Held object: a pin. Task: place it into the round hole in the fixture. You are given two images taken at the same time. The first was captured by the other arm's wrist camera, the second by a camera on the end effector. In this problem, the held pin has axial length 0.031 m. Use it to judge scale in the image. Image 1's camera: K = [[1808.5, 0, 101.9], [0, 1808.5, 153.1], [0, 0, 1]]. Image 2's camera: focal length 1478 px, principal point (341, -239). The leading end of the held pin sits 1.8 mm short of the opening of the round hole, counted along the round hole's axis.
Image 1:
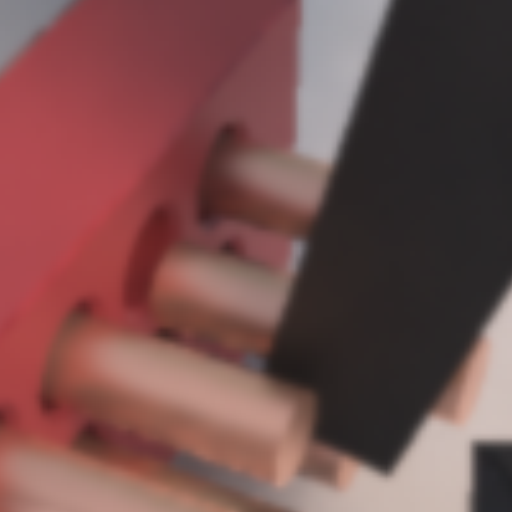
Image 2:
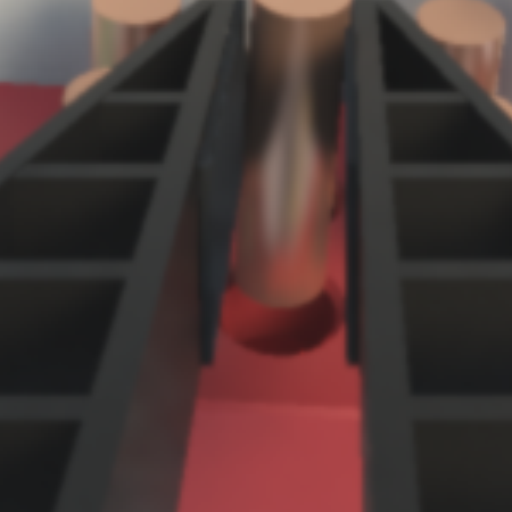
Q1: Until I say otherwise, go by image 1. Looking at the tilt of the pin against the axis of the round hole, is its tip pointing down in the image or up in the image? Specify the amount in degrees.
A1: 0°
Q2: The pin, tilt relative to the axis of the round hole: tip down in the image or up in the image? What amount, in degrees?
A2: 0°
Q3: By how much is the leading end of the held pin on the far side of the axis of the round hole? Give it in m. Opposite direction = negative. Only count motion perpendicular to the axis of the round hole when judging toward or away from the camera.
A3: 0.002
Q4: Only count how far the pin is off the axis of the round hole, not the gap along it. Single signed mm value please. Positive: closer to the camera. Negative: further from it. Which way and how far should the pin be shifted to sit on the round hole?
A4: 2
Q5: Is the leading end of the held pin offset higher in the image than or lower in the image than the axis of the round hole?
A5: lower
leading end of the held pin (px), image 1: (170, 281)
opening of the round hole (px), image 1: (152, 261)
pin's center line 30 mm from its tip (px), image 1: (468, 380)
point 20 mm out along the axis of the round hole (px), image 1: (346, 324)
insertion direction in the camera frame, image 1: [-0.88, -0.27, 0.40]
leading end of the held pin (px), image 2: (279, 273)
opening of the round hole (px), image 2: (279, 305)
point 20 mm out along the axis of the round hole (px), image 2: (293, 125)
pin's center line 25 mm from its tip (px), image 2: (297, 45)
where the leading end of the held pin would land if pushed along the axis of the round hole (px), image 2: (278, 288)
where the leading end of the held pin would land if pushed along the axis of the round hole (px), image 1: (153, 276)
